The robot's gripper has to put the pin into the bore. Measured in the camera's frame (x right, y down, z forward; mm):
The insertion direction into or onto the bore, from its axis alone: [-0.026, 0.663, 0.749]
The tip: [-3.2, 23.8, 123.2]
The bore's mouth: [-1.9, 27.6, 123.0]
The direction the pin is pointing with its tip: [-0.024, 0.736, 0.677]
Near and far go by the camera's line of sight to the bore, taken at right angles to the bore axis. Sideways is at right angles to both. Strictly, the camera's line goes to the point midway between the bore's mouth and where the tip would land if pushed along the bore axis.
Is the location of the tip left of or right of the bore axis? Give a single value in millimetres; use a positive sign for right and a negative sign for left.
-1.4
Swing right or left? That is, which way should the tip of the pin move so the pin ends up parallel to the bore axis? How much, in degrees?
0 deg
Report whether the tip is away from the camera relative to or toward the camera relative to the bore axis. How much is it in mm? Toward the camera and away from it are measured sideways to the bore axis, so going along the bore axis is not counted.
away, 2.9 mm
